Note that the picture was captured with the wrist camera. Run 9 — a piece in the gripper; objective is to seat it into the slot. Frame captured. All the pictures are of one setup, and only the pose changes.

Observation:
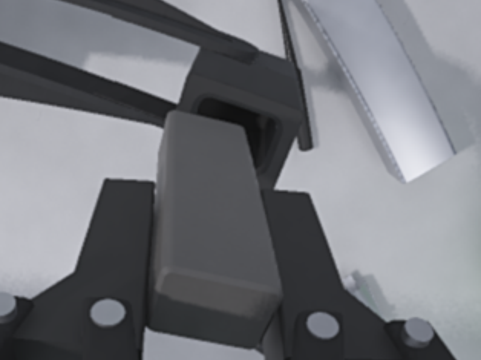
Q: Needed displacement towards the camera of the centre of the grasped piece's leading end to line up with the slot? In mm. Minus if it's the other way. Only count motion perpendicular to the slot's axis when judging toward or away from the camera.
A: -1.2
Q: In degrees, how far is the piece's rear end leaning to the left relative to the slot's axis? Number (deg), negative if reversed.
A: -8

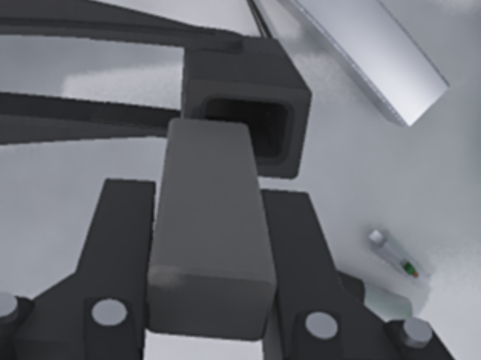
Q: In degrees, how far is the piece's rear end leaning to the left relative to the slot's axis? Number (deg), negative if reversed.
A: 1

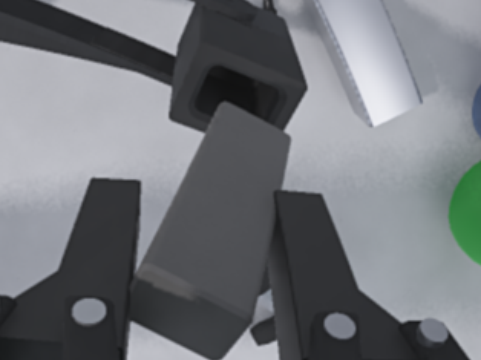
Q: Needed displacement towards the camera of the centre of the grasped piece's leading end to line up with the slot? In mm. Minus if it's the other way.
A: -1.0
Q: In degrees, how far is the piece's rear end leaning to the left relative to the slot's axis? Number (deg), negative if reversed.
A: 11

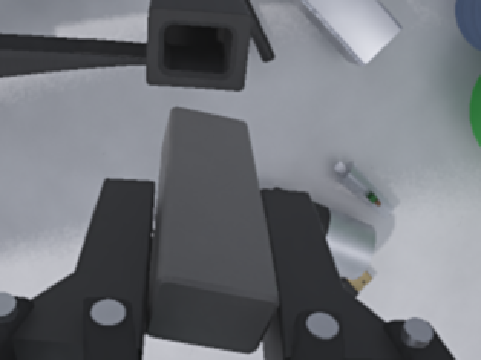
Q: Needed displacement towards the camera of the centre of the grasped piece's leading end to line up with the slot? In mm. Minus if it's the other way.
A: 6.2
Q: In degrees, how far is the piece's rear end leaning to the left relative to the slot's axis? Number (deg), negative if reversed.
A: 1

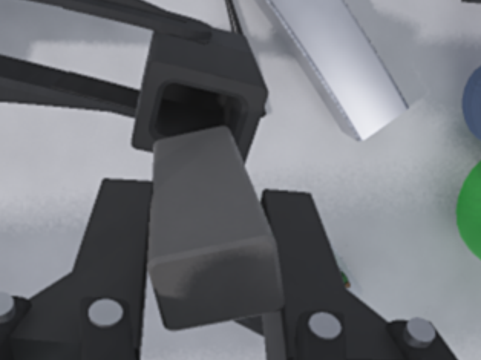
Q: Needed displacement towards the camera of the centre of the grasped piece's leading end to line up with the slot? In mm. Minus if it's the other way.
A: 4.6
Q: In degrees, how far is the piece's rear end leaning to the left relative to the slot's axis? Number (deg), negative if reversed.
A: -2

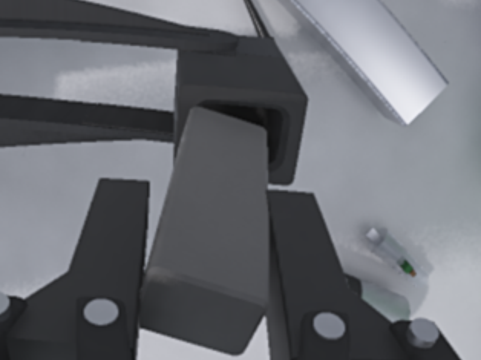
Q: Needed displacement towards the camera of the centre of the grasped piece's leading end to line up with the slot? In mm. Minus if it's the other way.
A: -1.8
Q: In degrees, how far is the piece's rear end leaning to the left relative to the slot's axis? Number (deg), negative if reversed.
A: 7

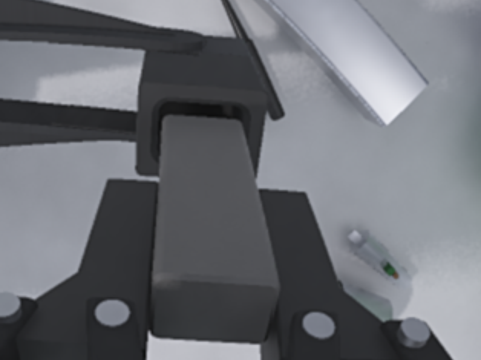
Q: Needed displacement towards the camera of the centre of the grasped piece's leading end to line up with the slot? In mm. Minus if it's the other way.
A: 0.0
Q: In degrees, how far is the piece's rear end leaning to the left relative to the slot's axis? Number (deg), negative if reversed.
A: 0

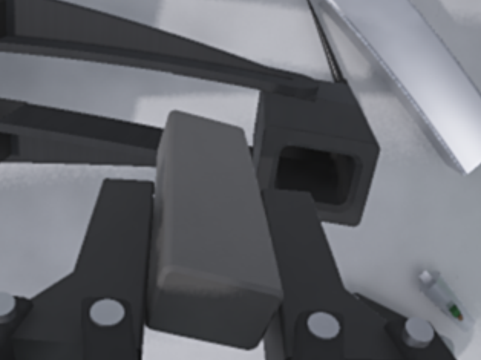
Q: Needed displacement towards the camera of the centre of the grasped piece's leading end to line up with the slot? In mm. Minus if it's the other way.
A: -15.1
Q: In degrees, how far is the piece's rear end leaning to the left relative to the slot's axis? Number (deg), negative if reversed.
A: -7
